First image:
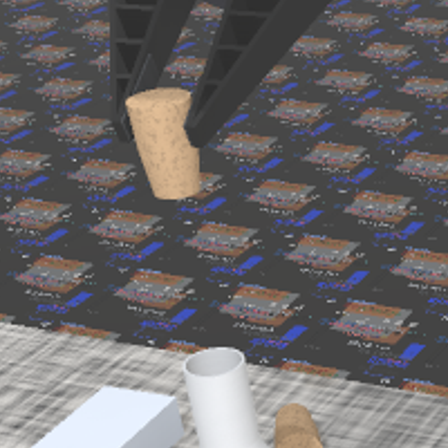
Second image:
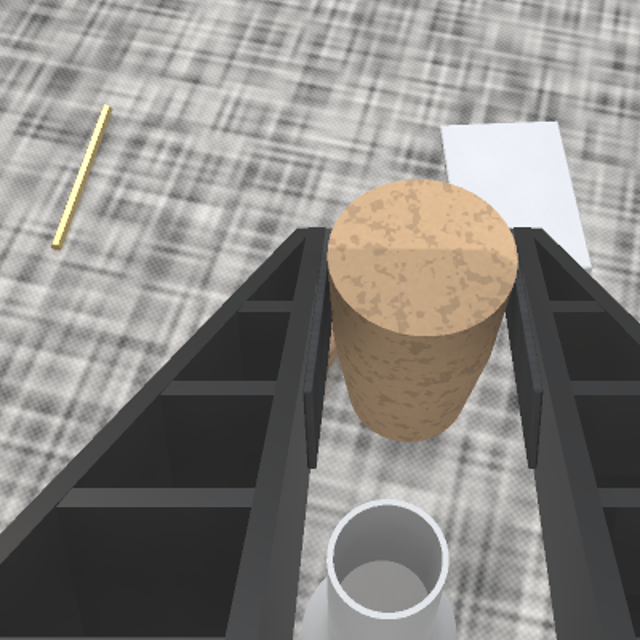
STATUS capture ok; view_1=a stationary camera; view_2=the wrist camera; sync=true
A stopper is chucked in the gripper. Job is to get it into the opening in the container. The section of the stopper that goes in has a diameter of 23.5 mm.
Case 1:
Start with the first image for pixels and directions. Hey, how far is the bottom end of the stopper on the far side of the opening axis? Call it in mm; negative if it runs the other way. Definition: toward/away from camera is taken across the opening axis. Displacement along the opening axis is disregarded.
0
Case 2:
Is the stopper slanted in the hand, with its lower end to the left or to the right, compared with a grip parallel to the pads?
Right
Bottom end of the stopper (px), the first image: (177, 190)
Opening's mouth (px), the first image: (213, 362)
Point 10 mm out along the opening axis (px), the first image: (209, 341)
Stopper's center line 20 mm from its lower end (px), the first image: (167, 142)
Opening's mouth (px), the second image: (387, 557)
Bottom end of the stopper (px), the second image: (407, 388)
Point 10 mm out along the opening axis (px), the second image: (389, 541)
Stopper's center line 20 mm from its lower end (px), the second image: (414, 323)
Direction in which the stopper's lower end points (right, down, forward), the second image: [-0.05, 0.57, 0.82]
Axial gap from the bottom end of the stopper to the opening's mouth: 79 mm
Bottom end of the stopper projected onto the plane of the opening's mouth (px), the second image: (387, 556)
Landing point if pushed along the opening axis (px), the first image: (213, 362)
